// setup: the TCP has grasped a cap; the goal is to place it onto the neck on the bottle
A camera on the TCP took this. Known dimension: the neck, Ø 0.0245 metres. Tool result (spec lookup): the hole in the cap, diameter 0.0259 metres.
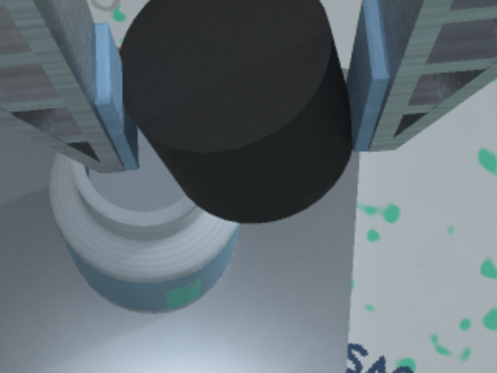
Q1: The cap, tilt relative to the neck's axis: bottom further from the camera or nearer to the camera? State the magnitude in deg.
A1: Nearer, 6 degrees

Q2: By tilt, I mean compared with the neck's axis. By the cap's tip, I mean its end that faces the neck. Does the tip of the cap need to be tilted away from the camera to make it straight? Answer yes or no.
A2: yes

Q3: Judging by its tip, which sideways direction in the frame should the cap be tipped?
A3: Left

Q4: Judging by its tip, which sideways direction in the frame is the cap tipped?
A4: Right

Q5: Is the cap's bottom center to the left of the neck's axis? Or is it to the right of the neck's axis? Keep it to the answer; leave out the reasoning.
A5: Right

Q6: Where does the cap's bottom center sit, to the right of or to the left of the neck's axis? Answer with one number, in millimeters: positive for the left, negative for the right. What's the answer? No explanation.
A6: -18.6
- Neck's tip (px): (143, 153)
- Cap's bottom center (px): (259, 137)
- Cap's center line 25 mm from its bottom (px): (220, 55)
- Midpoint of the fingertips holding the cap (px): (242, 127)
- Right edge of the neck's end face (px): (214, 157)
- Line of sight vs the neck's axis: 20 degrees
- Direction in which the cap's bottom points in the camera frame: [0.34, 0.39, 0.86]
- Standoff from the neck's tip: 6.6 mm
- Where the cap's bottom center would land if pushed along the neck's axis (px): (256, 151)
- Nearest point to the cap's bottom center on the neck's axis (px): (141, 139)
